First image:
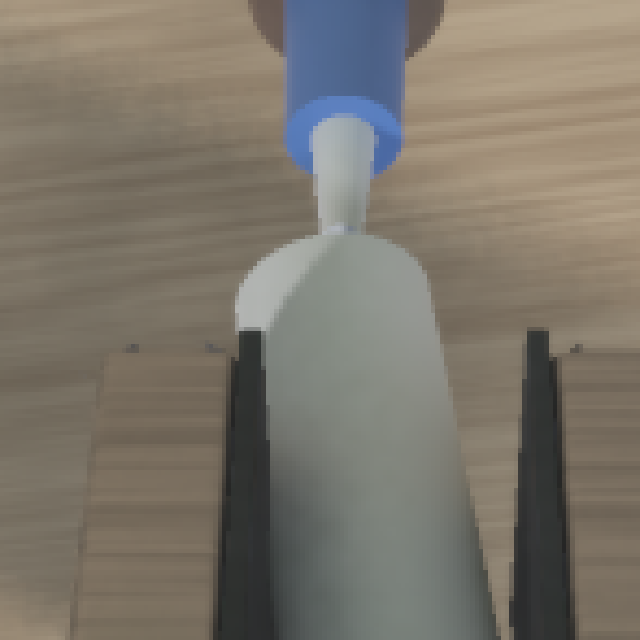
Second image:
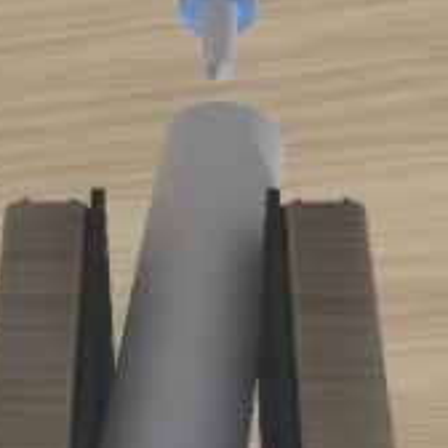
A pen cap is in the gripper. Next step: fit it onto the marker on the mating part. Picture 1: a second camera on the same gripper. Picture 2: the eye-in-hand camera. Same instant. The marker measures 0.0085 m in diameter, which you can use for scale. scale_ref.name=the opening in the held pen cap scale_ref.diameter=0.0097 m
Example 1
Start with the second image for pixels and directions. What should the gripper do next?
Swing the pen cap's rear end 8 degrees right, pivoting on its leading end. Move the pen cap 2 mm towards the camera. Then push it straight on.

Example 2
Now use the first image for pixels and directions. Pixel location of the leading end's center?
(332, 299)

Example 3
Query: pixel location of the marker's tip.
(341, 239)

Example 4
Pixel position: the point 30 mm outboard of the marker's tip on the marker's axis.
(332, 634)

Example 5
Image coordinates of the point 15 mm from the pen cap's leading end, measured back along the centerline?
(364, 495)

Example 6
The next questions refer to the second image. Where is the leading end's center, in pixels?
(224, 144)

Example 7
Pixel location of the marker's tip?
(219, 71)

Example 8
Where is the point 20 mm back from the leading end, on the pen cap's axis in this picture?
(197, 307)

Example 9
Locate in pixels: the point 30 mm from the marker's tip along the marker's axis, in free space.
(225, 315)

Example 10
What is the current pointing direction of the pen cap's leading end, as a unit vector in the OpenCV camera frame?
[0.13, -0.70, 0.70]

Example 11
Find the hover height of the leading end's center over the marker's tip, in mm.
8

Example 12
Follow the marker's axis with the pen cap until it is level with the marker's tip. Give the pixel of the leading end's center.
(222, 90)

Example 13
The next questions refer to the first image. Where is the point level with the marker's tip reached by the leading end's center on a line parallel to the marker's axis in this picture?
(334, 210)
